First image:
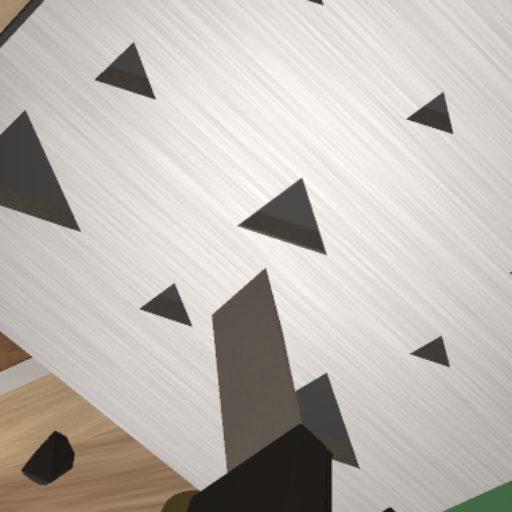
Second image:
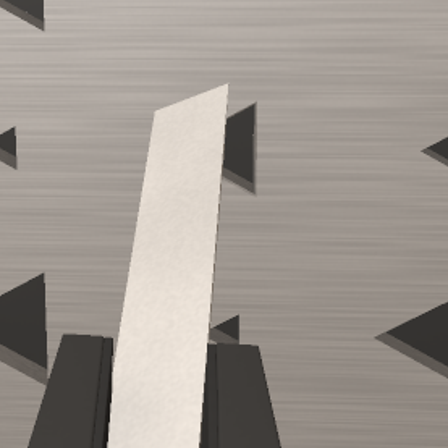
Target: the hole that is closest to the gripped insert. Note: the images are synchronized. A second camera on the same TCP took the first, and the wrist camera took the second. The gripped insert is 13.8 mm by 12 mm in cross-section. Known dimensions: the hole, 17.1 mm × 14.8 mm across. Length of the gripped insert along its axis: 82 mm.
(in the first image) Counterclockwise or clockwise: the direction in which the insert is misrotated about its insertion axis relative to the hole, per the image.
clockwise
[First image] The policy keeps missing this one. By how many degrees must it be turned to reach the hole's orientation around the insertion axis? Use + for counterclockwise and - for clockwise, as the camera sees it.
3°
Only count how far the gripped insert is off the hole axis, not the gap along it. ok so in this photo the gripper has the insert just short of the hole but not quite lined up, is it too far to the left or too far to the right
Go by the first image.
too far to the left
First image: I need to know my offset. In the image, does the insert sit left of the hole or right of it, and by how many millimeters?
Left of it, 1 mm
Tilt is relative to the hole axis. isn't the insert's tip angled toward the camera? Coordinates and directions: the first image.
no
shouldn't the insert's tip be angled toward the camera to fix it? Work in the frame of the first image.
yes
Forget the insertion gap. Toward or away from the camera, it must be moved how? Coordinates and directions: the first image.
Toward the camera
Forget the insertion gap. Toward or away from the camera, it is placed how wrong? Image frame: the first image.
Too far away from the camera
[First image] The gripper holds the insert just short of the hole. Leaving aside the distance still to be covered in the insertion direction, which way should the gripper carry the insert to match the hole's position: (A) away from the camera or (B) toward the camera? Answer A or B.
B
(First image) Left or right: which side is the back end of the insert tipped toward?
Right
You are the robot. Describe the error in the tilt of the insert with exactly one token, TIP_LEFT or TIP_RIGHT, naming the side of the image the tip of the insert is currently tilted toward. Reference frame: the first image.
TIP_LEFT
